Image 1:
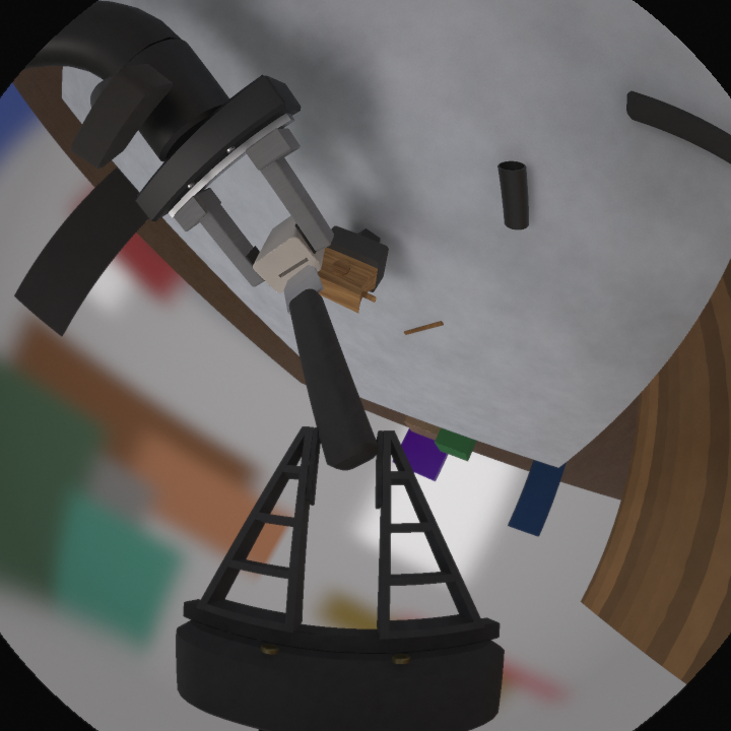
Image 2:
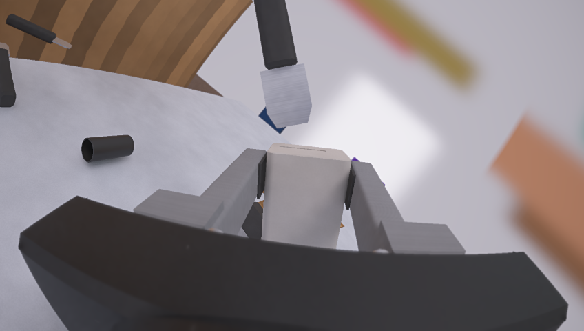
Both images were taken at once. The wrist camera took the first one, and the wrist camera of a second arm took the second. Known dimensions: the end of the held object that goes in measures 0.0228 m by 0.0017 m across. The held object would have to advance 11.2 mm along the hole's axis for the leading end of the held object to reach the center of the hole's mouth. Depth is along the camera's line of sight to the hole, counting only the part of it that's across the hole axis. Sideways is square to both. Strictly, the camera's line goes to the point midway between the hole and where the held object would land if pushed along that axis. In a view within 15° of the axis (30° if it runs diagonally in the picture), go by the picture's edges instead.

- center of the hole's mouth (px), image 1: (293, 267)
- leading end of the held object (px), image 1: (297, 273)
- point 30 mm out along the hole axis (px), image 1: (284, 297)
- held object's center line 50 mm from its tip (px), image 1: (312, 324)
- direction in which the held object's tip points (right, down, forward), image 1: [-0.31, -0.72, 0.61]
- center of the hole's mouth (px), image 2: (302, 148)
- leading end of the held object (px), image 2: (292, 125)
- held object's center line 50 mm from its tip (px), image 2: (275, 33)
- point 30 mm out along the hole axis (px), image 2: (308, 89)
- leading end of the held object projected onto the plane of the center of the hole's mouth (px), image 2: (290, 147)
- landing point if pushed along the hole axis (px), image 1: (300, 263)
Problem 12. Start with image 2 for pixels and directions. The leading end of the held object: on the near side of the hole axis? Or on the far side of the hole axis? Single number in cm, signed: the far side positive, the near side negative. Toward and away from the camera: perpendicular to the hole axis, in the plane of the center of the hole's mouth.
0.0
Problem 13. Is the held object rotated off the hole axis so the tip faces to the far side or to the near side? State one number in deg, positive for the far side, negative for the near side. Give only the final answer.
-6
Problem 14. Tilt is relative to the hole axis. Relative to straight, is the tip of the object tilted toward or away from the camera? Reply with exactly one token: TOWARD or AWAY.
TOWARD
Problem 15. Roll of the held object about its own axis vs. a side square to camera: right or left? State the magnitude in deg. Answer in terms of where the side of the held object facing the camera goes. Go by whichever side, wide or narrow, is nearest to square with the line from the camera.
left, 2°
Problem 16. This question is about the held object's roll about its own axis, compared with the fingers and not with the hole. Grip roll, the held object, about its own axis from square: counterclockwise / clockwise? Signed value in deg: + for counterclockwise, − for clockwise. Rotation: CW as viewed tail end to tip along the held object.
32
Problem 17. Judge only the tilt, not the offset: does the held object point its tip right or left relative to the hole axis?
right
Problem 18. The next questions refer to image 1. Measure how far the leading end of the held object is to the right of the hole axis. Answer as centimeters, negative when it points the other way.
0.4
